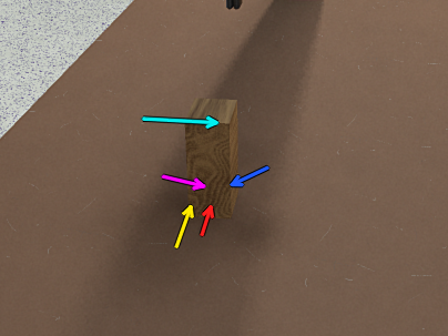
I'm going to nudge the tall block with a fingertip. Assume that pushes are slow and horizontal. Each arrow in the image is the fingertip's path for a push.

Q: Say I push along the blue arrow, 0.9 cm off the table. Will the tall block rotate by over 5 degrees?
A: No
